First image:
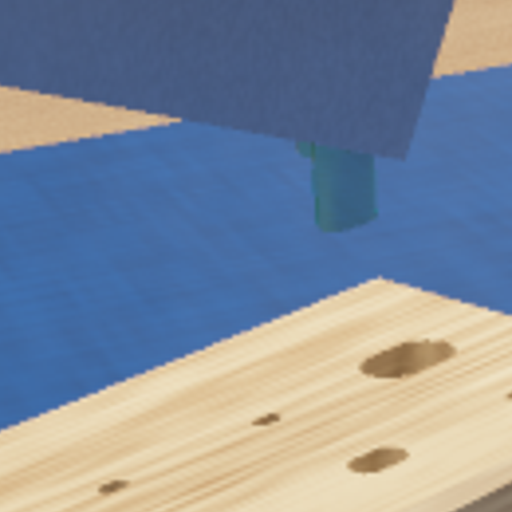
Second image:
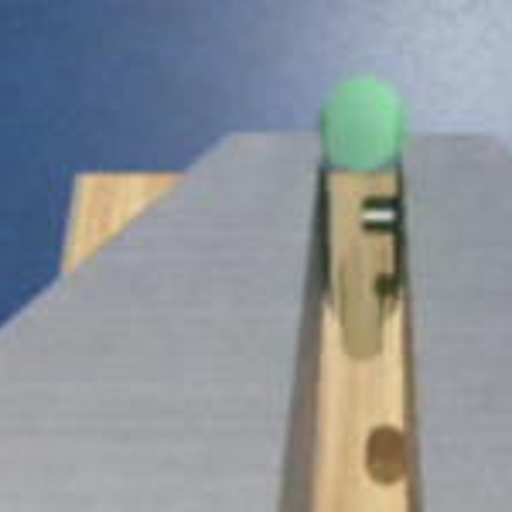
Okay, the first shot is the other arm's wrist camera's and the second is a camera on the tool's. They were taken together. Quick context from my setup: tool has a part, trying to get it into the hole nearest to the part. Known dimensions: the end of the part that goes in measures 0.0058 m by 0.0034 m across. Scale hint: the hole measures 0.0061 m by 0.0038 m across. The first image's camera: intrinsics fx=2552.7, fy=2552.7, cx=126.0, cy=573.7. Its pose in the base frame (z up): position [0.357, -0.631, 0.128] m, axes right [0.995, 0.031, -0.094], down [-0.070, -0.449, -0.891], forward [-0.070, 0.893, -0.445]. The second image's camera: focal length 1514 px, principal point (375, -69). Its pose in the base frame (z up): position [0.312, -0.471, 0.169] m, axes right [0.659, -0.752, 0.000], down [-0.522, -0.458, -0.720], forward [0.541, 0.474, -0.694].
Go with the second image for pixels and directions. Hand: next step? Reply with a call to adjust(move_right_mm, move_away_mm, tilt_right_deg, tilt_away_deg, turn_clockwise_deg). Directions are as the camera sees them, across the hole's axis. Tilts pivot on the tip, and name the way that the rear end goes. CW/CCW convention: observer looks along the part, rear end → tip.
adjust(2.0, 0.1, 0, 0, -1)
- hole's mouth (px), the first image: (377, 460)
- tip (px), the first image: (346, 221)
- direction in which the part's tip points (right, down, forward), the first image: [0.09, 0.89, 0.44]
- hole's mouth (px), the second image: (386, 454)
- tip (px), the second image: (362, 332)
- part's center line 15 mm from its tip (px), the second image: (361, 226)
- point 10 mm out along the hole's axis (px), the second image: (386, 400)
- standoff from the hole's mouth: 2.14 cm
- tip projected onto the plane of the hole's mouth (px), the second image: (364, 455)
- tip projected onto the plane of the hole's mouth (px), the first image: (360, 454)
